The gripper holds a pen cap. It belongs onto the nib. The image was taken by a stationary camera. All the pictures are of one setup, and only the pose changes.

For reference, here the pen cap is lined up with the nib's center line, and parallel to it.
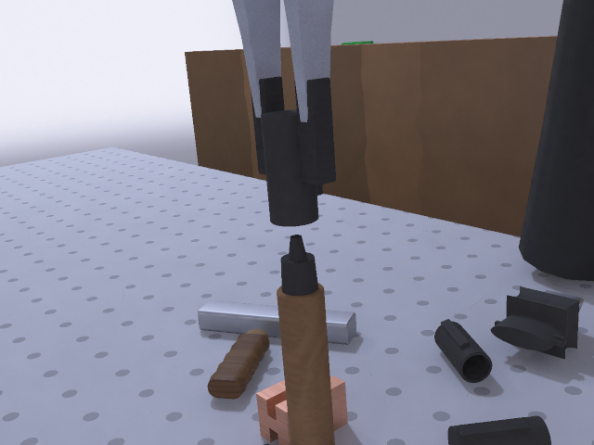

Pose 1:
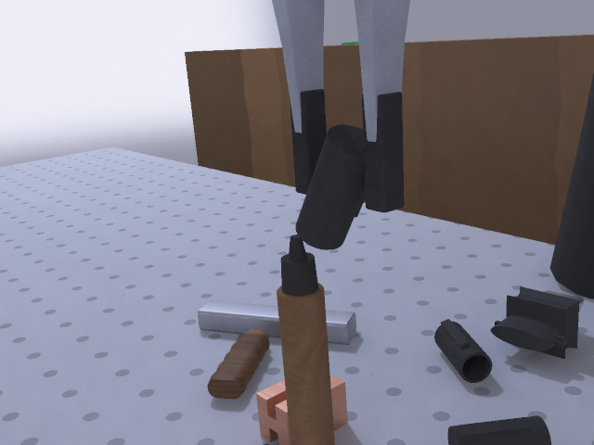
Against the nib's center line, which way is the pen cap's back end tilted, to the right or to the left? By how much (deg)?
right, 19.0°
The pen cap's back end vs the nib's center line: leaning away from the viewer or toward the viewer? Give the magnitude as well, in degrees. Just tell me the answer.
toward, 23.1°

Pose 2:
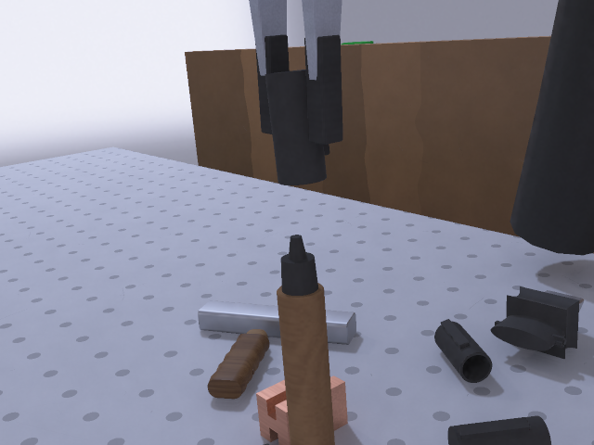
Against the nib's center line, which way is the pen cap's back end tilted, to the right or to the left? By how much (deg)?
left, 2.0°
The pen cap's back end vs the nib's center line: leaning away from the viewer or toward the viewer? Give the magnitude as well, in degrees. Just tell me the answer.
away, 2.5°

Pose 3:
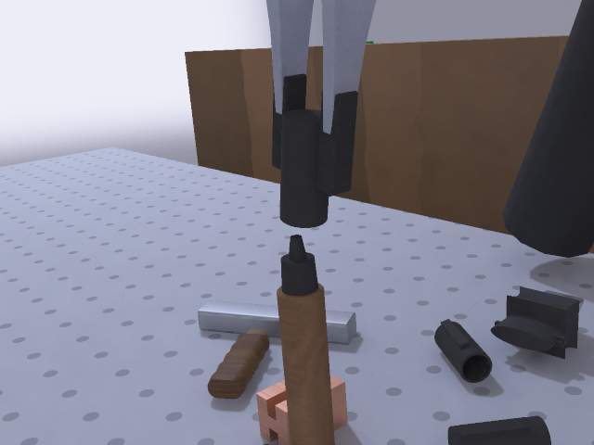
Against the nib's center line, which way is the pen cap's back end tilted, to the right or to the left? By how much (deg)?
right, 6.2°
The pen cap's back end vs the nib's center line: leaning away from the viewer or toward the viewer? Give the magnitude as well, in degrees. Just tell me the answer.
toward, 9.4°

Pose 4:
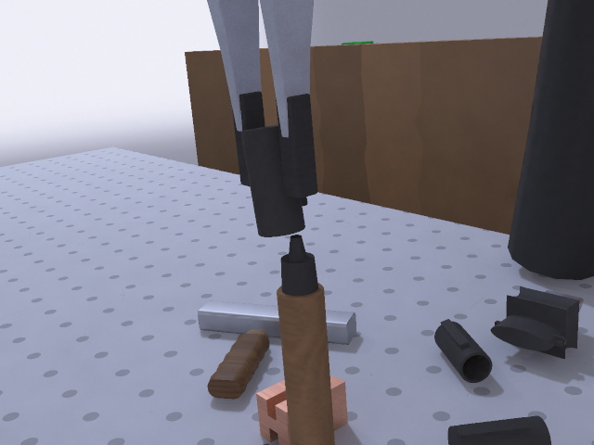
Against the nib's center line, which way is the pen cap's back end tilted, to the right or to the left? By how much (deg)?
left, 4.4°
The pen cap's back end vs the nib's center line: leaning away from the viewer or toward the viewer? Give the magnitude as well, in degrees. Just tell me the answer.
away, 6.0°

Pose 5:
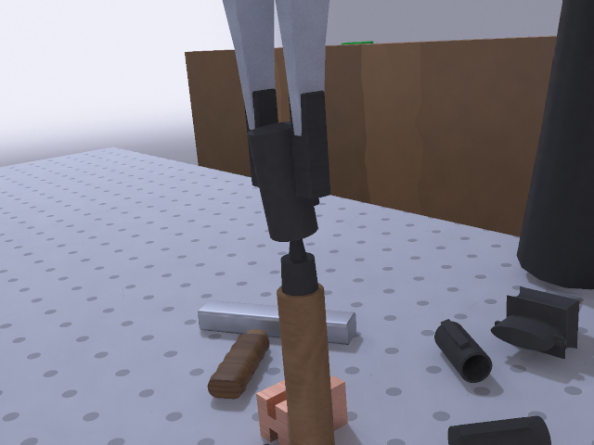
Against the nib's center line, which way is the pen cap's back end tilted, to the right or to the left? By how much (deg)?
left, 6.8°
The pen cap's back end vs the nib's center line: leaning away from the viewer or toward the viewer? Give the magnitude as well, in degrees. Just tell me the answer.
toward, 2.0°

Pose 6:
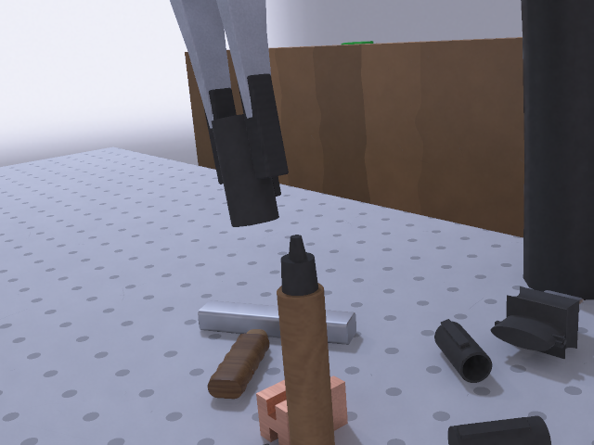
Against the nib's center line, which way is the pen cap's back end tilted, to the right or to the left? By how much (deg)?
left, 5.5°
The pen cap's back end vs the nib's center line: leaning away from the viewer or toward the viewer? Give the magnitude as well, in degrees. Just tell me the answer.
away, 10.5°
